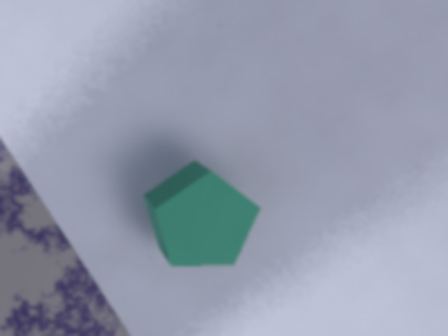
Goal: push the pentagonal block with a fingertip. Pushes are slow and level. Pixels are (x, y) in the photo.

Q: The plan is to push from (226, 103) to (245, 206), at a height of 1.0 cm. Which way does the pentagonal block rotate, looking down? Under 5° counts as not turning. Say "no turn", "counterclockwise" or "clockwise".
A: clockwise

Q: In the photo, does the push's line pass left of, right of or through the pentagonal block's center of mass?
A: Right of it

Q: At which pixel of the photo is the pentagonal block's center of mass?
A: (198, 216)
